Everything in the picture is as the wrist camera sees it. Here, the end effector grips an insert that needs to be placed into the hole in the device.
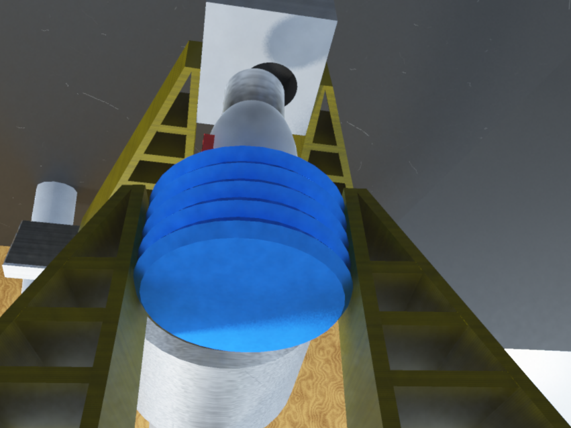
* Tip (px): [254, 93]
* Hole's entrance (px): [269, 87]
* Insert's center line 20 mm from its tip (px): [250, 163]
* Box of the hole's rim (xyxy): [240, 62, 297, 110]
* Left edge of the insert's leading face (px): [226, 93]
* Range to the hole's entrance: 12.2 cm
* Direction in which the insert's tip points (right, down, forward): [0.04, -0.77, 0.64]
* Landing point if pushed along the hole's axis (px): [254, 60]
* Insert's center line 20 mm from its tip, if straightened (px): [254, 164]
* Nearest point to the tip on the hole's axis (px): [269, 120]
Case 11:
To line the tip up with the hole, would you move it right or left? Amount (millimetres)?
3 mm right
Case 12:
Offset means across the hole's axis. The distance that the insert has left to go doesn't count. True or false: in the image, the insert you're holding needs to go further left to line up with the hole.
False
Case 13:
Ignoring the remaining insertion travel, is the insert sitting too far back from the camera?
No.
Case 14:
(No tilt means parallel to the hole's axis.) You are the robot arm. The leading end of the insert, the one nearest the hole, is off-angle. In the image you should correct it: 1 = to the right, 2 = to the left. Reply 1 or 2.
2
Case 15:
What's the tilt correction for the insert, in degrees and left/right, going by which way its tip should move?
2° left
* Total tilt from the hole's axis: 2°
